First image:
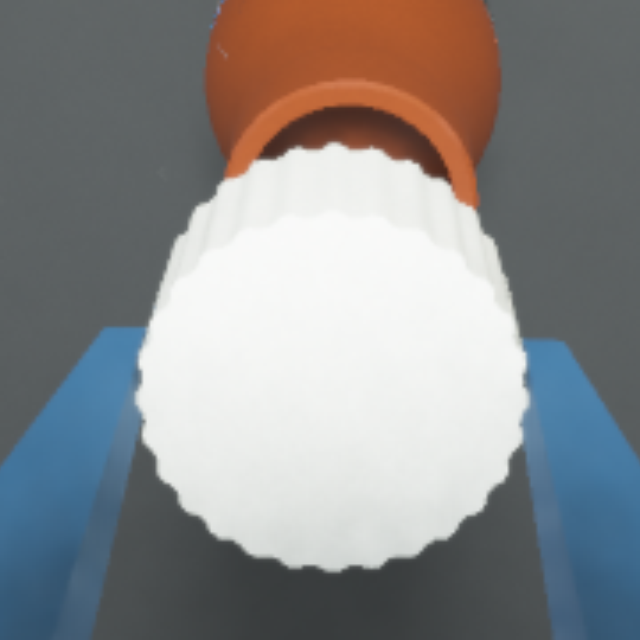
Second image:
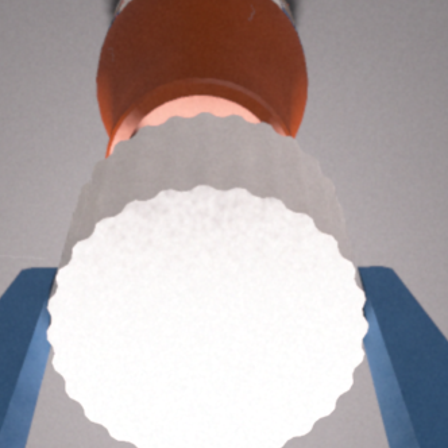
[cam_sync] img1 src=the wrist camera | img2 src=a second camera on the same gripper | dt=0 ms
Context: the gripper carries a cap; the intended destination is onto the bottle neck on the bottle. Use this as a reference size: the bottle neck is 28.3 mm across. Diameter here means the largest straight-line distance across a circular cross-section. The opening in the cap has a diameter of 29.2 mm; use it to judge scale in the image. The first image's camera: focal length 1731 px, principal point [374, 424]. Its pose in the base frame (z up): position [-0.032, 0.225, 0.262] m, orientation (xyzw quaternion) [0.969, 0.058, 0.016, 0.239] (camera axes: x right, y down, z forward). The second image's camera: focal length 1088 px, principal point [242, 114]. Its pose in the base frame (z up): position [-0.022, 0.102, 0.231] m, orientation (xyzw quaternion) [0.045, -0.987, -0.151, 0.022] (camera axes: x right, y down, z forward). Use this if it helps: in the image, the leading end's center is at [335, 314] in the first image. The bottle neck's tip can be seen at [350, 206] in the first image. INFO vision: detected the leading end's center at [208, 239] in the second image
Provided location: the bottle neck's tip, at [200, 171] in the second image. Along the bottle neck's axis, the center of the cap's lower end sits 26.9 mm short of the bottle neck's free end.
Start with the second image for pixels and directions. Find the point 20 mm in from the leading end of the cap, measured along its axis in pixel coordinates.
[207, 327]

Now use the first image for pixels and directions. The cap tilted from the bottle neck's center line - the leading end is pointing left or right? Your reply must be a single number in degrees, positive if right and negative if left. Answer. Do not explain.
0

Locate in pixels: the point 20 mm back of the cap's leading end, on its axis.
[332, 396]

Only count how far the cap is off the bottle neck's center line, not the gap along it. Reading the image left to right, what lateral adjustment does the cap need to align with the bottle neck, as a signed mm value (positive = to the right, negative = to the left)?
+1.2 mm

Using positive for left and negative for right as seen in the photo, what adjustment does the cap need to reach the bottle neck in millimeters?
-1.2 mm

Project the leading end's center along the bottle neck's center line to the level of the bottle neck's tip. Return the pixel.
[339, 215]

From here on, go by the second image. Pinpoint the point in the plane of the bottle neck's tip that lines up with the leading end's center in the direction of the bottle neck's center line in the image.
[208, 164]

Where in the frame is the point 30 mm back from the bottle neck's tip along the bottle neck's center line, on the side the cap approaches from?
[199, 258]

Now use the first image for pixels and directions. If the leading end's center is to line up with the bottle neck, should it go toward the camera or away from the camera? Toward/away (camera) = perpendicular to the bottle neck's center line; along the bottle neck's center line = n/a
toward

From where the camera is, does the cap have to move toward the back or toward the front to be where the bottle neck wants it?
front

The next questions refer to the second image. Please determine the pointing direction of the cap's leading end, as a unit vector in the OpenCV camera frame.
[-0.03, -0.36, 0.93]

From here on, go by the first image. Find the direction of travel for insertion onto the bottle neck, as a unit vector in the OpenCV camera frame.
[0.00, -0.47, 0.89]

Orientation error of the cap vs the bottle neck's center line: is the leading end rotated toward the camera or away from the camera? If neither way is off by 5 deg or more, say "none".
none

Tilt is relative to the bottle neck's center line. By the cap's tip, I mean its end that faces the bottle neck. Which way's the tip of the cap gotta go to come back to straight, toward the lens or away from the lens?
Toward

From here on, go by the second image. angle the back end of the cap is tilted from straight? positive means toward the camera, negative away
-3°
